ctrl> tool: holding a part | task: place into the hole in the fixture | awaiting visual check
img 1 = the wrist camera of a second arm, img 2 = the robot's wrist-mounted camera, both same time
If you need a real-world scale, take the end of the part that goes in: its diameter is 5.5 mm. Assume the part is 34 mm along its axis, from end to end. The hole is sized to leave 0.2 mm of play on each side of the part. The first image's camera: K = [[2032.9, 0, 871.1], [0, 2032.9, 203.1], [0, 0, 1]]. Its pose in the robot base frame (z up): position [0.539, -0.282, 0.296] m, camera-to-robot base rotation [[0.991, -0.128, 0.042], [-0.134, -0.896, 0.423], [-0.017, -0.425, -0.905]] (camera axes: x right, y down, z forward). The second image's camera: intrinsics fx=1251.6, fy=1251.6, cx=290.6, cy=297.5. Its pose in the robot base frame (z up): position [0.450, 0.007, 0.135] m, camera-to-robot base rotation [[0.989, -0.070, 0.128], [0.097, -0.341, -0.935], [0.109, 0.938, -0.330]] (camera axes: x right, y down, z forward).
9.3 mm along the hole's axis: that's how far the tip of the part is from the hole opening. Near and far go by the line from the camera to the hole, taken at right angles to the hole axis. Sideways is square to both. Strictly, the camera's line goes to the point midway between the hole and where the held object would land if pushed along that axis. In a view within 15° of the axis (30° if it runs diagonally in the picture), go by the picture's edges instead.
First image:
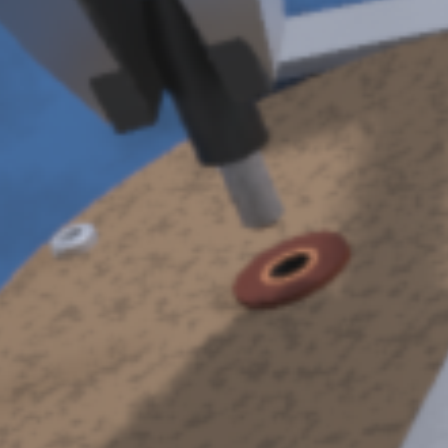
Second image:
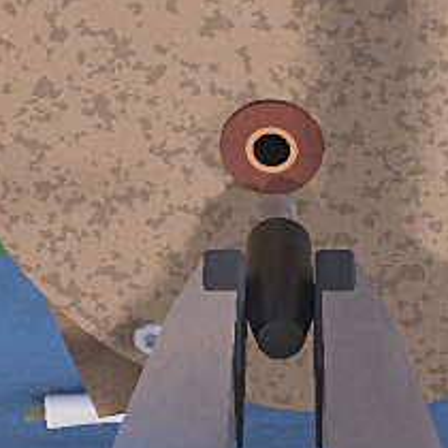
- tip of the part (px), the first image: [265, 222]
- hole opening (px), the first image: [290, 266]
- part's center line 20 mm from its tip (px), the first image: [207, 85]
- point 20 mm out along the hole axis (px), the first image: [224, 140]
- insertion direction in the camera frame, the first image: [0.27, 0.82, 0.51]
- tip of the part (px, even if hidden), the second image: [277, 207]
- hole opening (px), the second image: [271, 150]
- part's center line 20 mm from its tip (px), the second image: [279, 280]
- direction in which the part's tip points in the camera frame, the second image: [-0.02, -0.55, 0.83]
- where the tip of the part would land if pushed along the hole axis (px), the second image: [281, 175]
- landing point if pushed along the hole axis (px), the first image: [296, 280]

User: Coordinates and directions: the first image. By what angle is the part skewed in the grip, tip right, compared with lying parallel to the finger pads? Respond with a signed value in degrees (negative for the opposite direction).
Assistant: -1

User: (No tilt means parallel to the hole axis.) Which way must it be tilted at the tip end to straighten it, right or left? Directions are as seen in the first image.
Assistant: right

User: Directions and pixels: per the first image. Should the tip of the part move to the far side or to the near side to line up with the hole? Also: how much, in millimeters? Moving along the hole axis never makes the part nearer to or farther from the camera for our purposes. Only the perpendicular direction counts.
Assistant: 5 mm to the far side
